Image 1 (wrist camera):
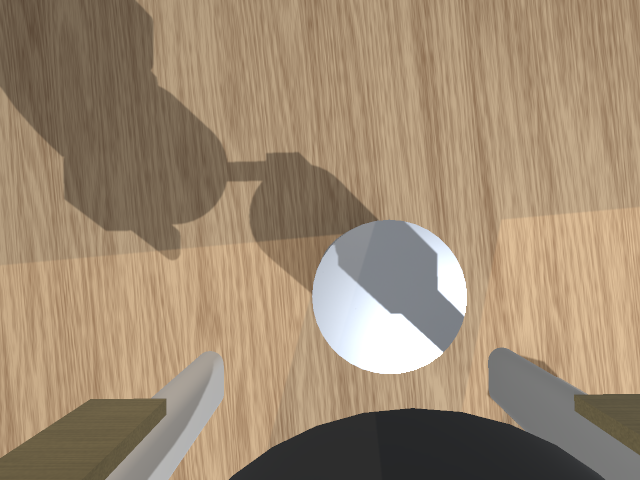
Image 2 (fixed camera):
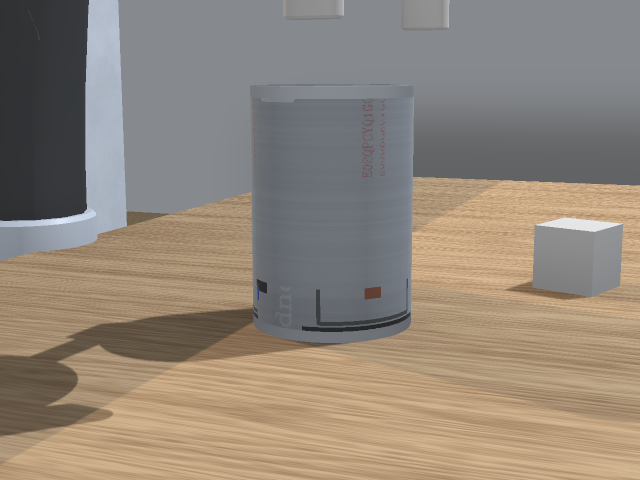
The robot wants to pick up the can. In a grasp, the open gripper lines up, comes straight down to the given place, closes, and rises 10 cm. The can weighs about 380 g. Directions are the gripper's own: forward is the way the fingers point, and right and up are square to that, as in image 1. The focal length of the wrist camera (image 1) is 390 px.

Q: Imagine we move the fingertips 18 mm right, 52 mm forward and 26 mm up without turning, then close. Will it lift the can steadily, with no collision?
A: Yes.
